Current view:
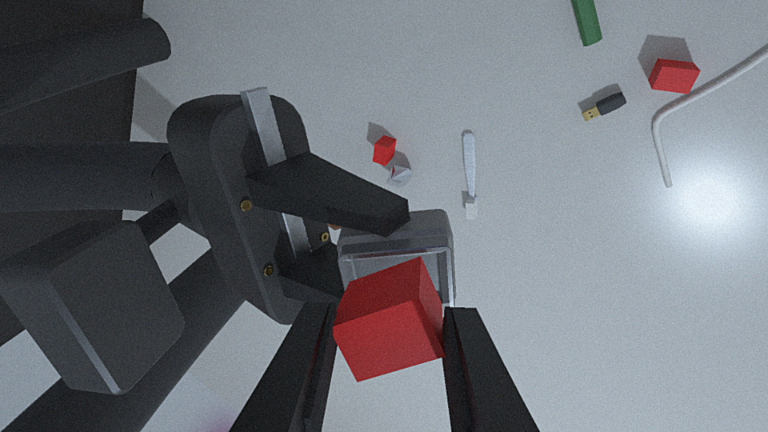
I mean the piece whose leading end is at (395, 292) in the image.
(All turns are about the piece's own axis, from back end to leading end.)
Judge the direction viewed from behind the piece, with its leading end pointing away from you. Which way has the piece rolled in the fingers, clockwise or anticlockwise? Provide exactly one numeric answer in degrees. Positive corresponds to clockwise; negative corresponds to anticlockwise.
-25.0
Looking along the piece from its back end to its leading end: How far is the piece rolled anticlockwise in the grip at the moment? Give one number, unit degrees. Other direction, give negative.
25.0
